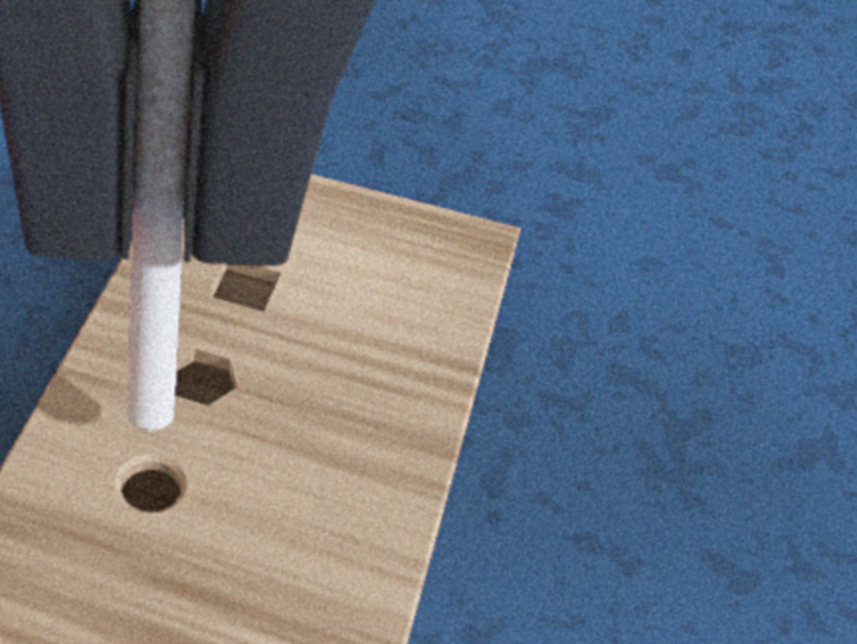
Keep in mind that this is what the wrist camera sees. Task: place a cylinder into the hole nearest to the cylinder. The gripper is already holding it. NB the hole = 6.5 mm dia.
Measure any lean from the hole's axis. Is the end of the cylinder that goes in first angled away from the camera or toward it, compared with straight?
toward
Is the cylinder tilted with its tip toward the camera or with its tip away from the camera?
It's tilted 21.2° with its tip toward the camera.
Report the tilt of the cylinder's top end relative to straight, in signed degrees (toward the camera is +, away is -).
-21.2°
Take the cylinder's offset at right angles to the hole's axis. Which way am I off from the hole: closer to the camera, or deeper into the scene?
Deeper into the scene.
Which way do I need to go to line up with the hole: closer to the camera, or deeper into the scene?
Closer to the camera.
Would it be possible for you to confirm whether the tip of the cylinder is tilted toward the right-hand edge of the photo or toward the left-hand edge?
It is tilted toward the left-hand edge.
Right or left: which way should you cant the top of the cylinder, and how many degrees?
Left, 1.6 degrees
